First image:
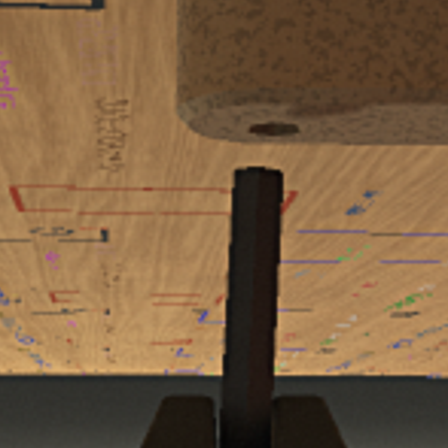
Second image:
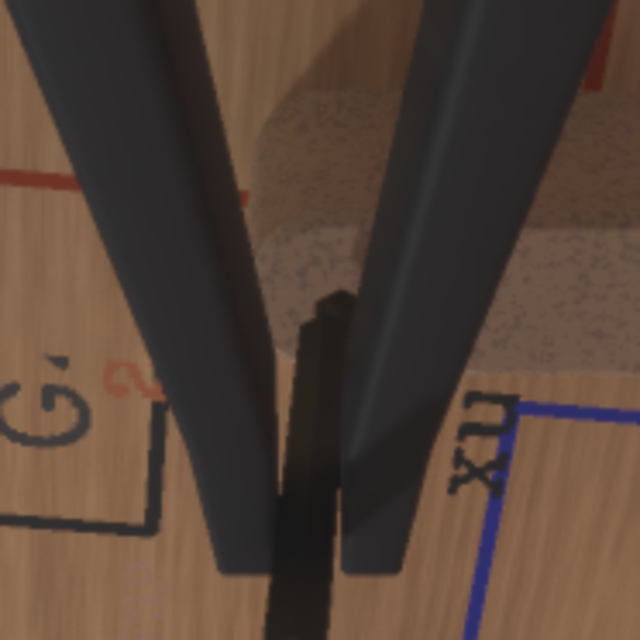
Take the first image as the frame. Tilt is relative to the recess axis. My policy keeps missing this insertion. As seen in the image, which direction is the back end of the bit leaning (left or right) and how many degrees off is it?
Left, 3 degrees
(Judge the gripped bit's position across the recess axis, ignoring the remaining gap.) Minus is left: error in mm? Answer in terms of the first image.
-1.9 mm
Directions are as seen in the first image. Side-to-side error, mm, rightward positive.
-1.9 mm
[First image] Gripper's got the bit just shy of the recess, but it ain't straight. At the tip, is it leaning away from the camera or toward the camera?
Away
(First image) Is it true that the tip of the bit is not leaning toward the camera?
Yes
